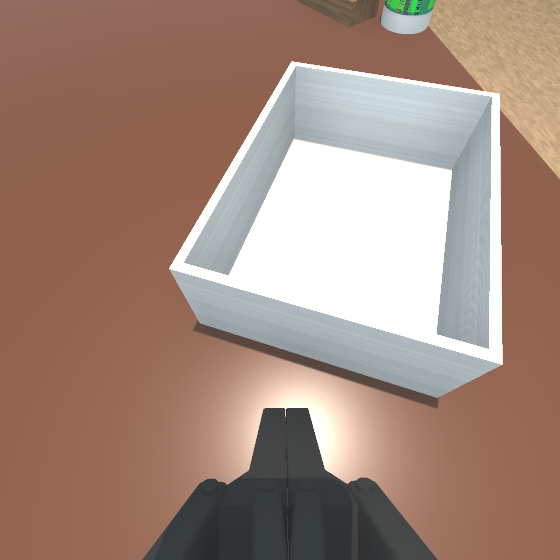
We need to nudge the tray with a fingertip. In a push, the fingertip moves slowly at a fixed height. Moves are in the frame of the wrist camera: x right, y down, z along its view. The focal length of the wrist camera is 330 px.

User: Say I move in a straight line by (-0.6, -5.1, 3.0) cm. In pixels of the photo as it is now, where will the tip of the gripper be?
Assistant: (272, 304)

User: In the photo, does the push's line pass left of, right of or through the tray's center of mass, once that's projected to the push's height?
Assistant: Left of it

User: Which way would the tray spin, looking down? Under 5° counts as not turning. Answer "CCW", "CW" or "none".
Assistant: CW

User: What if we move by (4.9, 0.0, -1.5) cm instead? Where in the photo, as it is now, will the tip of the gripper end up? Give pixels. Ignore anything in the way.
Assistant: (420, 453)
